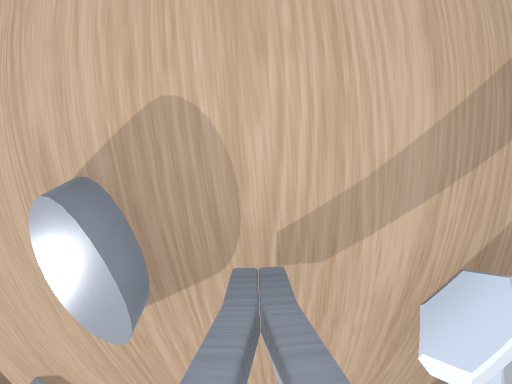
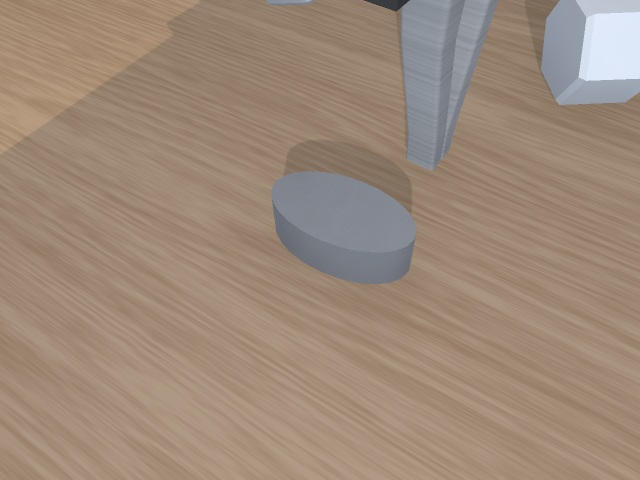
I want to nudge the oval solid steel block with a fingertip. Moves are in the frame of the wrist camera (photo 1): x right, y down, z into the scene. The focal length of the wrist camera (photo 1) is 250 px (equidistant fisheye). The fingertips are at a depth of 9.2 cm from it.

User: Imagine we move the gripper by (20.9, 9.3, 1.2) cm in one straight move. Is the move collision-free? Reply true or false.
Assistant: false

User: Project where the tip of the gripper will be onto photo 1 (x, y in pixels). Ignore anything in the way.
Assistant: (506, 344)

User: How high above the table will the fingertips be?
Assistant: 3.2 cm
